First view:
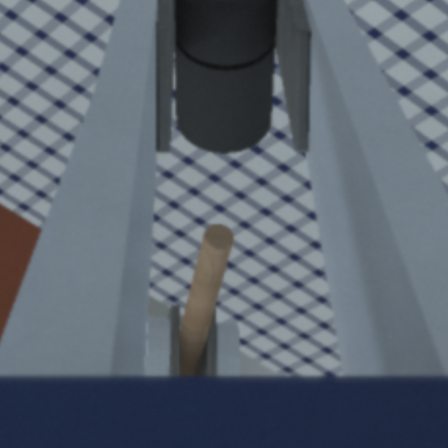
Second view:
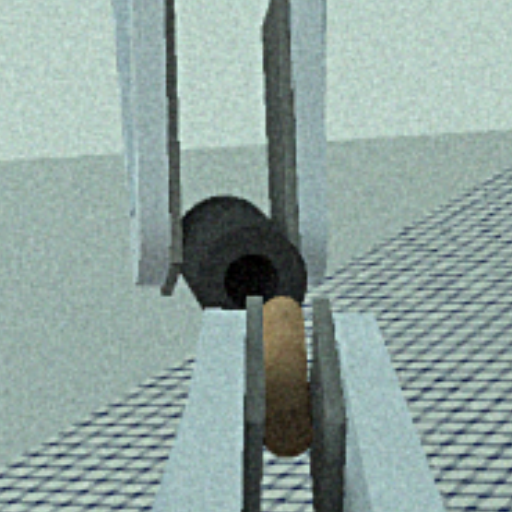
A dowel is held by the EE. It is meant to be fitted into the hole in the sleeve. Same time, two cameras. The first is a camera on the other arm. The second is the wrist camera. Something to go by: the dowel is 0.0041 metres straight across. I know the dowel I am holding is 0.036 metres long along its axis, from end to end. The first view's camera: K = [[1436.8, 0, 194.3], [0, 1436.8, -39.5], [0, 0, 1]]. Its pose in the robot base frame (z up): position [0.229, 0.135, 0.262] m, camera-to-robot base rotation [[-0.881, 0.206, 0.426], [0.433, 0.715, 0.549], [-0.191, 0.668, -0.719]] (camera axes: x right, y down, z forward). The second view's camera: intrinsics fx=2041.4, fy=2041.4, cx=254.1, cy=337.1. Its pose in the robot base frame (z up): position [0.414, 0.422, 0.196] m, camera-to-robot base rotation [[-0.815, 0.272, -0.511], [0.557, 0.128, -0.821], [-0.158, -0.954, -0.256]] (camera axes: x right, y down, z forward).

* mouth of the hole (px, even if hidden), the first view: (223, 117)
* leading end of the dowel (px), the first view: (219, 235)
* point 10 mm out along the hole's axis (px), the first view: (222, 170)
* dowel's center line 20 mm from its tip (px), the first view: (197, 317)
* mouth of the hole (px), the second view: (251, 282)
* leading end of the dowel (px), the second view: (281, 317)
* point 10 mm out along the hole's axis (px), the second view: (266, 300)
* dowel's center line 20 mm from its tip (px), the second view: (284, 375)
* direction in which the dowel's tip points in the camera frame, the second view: [0.00, -0.25, 0.97]
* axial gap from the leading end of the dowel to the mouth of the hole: 0.022 m
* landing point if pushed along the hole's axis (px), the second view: (248, 275)
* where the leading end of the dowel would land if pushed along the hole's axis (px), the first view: (221, 121)

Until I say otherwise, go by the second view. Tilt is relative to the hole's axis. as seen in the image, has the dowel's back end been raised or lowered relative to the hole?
it's been lowered.

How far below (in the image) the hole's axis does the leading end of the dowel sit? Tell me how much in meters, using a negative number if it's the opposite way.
-0.001

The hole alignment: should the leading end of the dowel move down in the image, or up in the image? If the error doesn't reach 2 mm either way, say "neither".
neither

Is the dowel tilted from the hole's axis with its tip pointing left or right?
right
